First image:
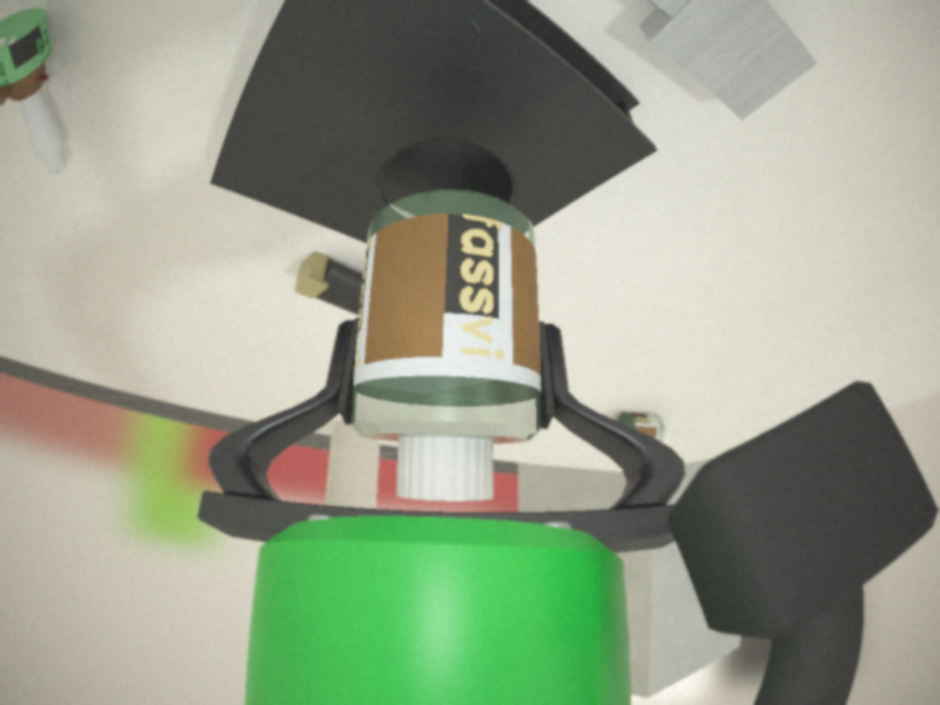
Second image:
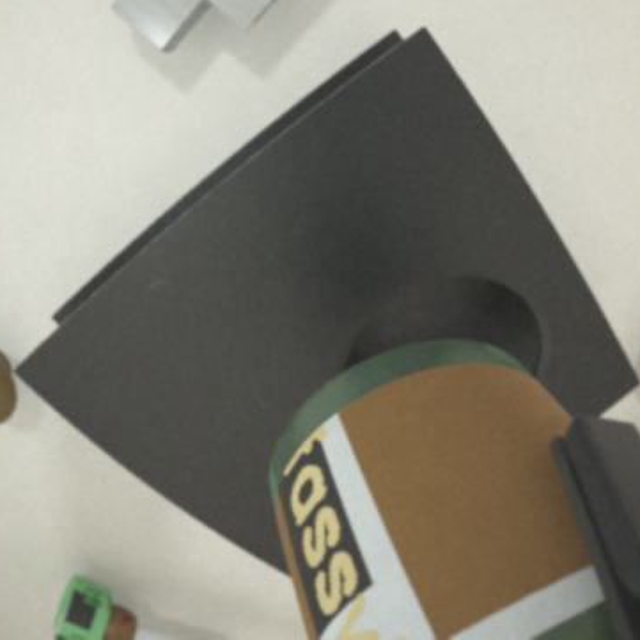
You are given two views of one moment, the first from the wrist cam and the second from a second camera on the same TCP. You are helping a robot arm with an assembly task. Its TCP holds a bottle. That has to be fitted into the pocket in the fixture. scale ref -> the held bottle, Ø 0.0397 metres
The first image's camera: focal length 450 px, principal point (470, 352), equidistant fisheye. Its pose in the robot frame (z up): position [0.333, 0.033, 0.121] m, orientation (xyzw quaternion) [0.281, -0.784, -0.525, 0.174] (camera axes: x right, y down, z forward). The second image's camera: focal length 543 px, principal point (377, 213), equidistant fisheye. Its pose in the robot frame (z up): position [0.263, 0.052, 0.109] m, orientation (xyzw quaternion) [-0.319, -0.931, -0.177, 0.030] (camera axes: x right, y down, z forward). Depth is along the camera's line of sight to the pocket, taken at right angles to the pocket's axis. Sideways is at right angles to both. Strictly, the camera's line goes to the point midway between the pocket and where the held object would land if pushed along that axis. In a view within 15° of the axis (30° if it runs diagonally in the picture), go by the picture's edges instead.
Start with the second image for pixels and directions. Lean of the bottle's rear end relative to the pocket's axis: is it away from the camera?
yes
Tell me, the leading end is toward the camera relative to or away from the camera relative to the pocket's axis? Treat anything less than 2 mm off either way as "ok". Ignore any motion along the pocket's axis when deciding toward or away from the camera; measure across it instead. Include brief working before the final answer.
The second image: leading end at (407, 450), pocket at (448, 373)
The first image: leading end at (452, 231), pocket at (445, 192)
Let g be the gap along the axis, d the offset away from the second image's camera, and s the offset to the right in the second image
s ≈ -11.0 mm
In the second image it looks 7.4 mm out along the axis: 0.63 g + 0.77 d + 0.06 s = 7.4
In the first image it looks 2.1 mm across the axis (right is positive): -0.76 d + 0.65 s = 2.1
Solving: g = 27.7 mm, d = -12.2 mm
Final answer: toward
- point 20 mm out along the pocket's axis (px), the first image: (442, 244)
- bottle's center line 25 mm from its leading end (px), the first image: (448, 330)
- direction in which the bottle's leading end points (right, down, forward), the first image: [0.02, -0.97, 0.25]
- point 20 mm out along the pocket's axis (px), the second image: (482, 439)
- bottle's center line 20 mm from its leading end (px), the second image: (467, 558)
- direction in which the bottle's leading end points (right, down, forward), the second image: [-0.30, -0.33, 0.89]
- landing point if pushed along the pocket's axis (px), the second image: (374, 347)
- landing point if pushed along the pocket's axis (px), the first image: (456, 154)
